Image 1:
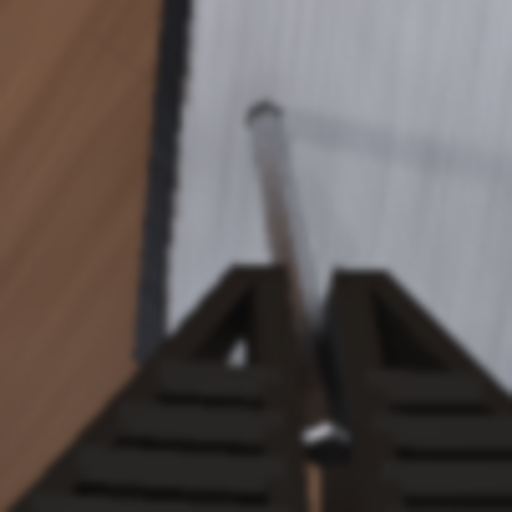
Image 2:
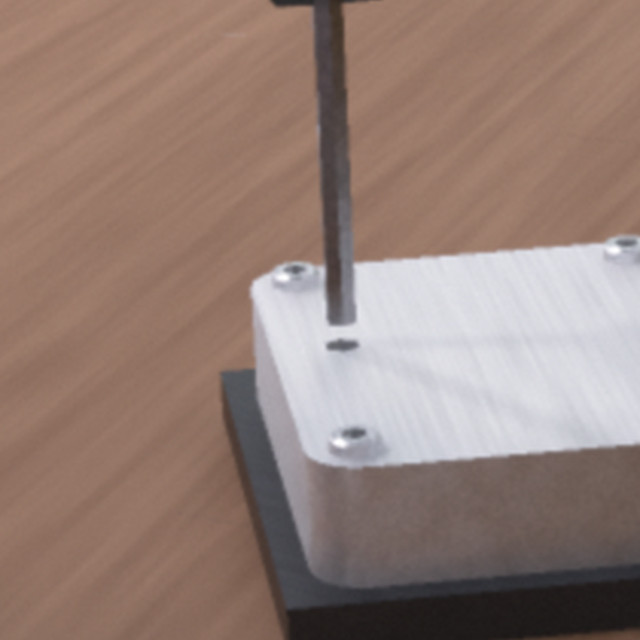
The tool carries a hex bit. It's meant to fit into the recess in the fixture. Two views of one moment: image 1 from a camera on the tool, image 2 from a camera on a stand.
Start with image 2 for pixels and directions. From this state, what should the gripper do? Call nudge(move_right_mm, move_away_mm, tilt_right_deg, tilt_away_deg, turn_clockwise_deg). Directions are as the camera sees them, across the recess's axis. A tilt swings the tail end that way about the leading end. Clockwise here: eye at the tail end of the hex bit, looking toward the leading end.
nudge(0.0, 0.0, 0, 0, 0)
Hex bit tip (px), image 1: (266, 127)
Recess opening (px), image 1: (264, 117)
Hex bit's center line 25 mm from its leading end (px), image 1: (285, 230)
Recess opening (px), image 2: (342, 345)
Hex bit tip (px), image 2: (341, 322)
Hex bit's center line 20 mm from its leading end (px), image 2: (334, 158)
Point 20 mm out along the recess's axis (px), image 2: (335, 182)
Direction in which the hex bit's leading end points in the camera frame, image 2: [0.05, 0.95, 0.31]
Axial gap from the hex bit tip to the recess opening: 2.9 mm
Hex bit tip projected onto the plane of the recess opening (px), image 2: (342, 345)
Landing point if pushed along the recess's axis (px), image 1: (264, 117)
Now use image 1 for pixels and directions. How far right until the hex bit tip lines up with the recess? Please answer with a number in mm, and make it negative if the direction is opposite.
0.0
